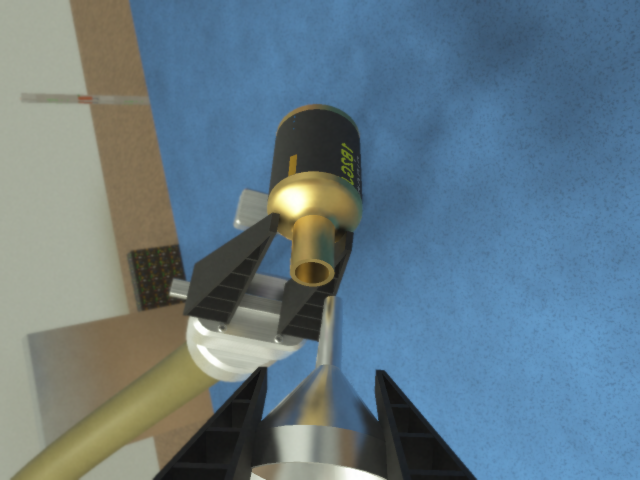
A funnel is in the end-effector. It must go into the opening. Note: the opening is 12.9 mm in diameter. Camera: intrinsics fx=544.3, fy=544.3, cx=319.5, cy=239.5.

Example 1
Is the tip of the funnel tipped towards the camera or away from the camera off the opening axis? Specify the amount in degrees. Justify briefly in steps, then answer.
If it were straight, the funnel would be seen about 55° from end-on
It's seen about 53° from end-on
Its tail end leans 55 - 53 = 2° towards the camera, so its tip points away from the camera
So: Away, 2°
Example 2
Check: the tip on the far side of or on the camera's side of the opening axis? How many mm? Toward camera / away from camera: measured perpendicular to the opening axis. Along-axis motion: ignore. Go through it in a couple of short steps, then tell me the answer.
Tip at (333, 301), opening at (312, 273)
Gap along the axis ≈ 4.1 mm
Pushed straight in, it lands at (333, 293)
Its miss has a component of 19.4 px away from the camera
Scale that way ≈ 1.59 px/mm
Offset = 19.4 / 1.59 = 12.2 mm
So: Far side, 12.2 mm
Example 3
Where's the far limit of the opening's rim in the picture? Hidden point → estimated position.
(312, 283)
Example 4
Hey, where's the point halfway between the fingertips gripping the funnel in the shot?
(321, 379)
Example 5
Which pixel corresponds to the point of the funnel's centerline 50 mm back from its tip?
(323, 426)
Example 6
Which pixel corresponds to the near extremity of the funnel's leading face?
(334, 295)
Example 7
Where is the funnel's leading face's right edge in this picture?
(343, 302)
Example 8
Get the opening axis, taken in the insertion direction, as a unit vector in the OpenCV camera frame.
[0.03, -0.75, 0.66]
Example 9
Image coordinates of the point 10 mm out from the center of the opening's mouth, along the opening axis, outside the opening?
(311, 294)
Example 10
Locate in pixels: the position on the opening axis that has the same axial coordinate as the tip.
(311, 281)
